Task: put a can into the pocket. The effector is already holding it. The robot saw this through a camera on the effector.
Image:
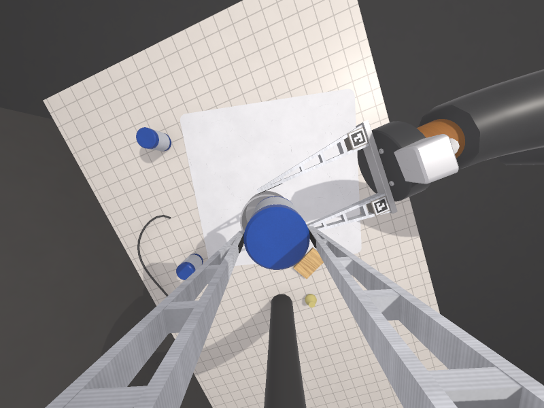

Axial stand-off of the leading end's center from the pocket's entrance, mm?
Unclear from this far: roughly 0 to 7 mm. A closer look would settle it.
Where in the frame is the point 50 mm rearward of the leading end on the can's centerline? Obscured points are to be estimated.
(276, 236)
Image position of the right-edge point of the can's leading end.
(295, 217)
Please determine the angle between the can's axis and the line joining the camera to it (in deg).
14°
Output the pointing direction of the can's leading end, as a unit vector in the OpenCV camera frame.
[0.00, -0.17, 0.99]
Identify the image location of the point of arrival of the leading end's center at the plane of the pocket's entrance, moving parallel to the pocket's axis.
(275, 217)
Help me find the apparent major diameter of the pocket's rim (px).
51 px
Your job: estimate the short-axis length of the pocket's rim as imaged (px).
49 px
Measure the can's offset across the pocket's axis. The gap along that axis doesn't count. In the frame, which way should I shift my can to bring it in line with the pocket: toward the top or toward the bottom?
bottom
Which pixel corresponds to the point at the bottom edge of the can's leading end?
(275, 237)
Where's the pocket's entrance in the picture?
(267, 221)
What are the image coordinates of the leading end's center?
(275, 217)
